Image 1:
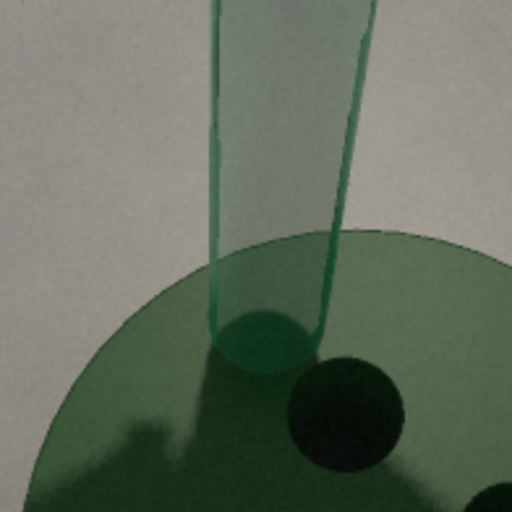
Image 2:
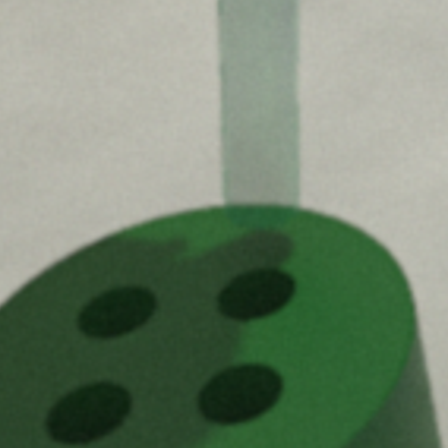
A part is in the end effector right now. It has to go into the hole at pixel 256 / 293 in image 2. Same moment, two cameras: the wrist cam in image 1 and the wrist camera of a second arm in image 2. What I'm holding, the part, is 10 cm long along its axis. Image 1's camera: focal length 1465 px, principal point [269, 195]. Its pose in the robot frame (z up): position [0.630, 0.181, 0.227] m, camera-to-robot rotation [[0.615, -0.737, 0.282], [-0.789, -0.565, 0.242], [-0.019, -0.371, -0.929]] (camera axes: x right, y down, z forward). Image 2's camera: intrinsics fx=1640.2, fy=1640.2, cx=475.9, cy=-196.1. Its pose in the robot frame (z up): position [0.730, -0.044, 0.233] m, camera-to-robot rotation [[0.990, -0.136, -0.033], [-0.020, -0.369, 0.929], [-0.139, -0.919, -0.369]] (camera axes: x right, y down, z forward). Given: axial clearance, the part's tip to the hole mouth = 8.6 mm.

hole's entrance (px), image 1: [345, 414]
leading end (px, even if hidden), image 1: [266, 324]
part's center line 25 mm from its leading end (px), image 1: [275, 221]
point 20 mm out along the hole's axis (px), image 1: [350, 372]
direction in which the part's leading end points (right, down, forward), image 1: [-0.04, 0.52, 0.85]
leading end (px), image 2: [261, 210]
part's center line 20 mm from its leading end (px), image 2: [260, 116]
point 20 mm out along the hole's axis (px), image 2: [235, 203]
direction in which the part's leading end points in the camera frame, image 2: [-0.03, 0.95, 0.32]
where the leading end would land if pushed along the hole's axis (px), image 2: [270, 247]
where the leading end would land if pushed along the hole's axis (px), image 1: [267, 343]
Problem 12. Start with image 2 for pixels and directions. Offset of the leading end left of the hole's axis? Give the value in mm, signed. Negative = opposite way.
-4
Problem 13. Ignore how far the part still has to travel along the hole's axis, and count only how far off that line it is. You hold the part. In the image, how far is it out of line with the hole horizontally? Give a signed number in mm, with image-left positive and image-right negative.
-4 mm
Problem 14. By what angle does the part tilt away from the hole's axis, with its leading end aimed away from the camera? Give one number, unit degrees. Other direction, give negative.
-0.9
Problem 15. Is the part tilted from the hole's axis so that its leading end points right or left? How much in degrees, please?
10.0° left
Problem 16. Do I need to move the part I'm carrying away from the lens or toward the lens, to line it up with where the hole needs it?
I need to move it toward the lens.
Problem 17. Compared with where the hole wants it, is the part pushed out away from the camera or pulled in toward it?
Pushed out
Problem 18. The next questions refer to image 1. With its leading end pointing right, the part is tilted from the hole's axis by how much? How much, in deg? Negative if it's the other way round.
-3.3
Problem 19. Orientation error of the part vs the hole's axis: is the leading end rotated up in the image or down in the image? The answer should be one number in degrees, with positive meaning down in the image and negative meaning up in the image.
+9.5
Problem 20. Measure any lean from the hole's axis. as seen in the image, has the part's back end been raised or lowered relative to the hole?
it's been raised.
